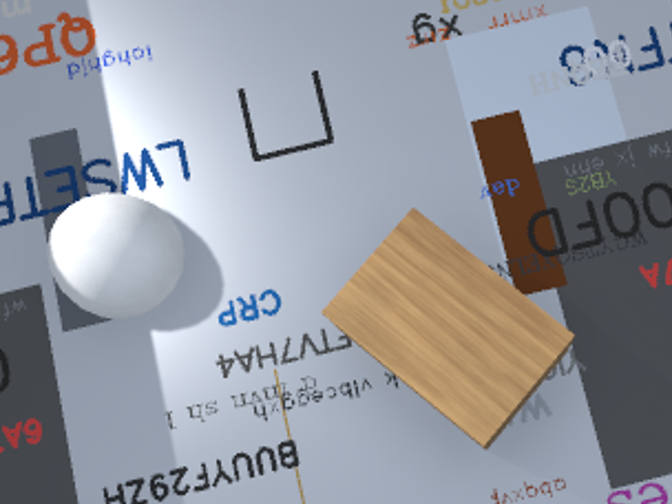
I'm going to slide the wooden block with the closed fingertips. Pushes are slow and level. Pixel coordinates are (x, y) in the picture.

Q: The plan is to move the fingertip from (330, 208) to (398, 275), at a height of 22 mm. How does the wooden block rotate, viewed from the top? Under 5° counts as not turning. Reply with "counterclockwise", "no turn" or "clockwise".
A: no turn
